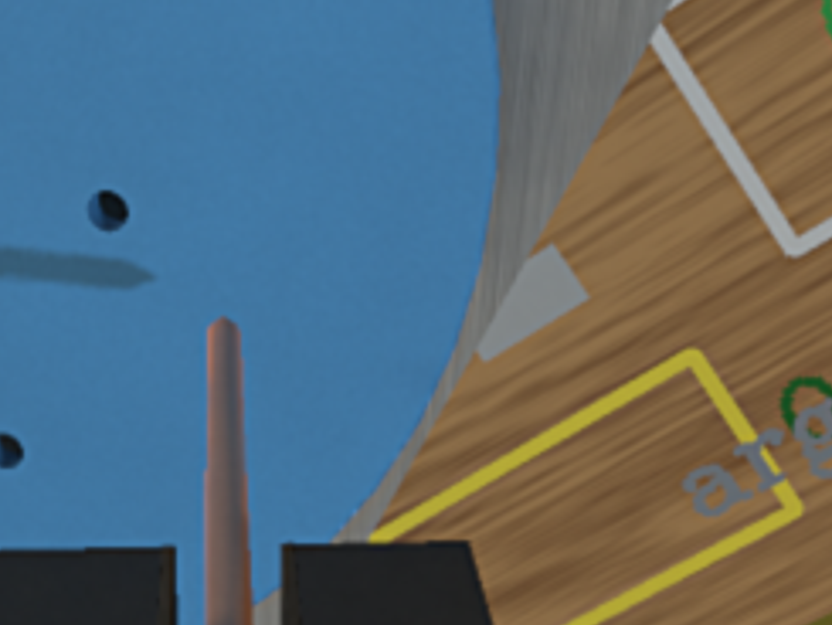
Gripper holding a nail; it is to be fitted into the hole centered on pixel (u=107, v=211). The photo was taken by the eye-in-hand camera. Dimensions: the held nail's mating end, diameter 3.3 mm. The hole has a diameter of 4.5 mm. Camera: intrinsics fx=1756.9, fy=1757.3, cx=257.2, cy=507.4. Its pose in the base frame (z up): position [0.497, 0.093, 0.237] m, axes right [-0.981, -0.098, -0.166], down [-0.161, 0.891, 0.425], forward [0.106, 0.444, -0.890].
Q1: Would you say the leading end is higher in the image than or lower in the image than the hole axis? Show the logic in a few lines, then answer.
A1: Leading end at (223, 318), hole at (107, 211)
Gap along the axis ≈ 10.2 mm
Pushed straight in, it lands at (241, 286)
Its miss has a component of 68.4 px down in the image
Scale that way ≈ 9.13 px/mm
Offset = 68.4 / 9.13 = 7.5 mm
Answer: Lower
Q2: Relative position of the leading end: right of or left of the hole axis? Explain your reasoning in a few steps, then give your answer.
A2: Leading end at (223, 318), hole at (107, 211)
Gap along the axis ≈ 10.2 mm
Pushed straight in, it lands at (241, 286)
Its miss has a component of 132.1 px right
Scale that way ≈ 9.26 px/mm
Offset = 132.1 / 9.26 = 14.3 mm
Answer: Right
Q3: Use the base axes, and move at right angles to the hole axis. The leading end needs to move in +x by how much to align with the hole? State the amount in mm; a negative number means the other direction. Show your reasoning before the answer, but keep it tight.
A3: Move right ≈ -14.3 mm, along [-1.00, -0.10, 0.00]
Move down in the image ≈ -7.5 mm, along [-0.10, 1.00, 0.00]
x: -14.3 × -1.0 + -7.5 × -0.1 = 15.0 mm
Answer: +15.0
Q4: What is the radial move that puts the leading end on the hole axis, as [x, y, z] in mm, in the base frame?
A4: [14.9, -6.0, 0.0]
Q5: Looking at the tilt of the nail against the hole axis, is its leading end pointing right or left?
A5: Left
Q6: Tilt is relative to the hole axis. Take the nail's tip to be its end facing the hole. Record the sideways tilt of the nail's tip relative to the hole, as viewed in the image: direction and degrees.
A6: Left, 11°
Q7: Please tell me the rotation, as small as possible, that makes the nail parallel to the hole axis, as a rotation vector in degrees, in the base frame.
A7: [-1, 11, 0]
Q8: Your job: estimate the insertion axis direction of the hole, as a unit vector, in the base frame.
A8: [0.00, 0.00, -1.00]
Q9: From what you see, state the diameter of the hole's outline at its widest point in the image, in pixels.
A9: 43
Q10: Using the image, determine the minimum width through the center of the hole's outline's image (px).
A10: 40
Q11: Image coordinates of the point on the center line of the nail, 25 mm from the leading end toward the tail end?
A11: (225, 414)
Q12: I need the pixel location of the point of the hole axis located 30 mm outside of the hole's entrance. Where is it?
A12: (27, 302)
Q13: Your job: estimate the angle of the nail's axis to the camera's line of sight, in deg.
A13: 20
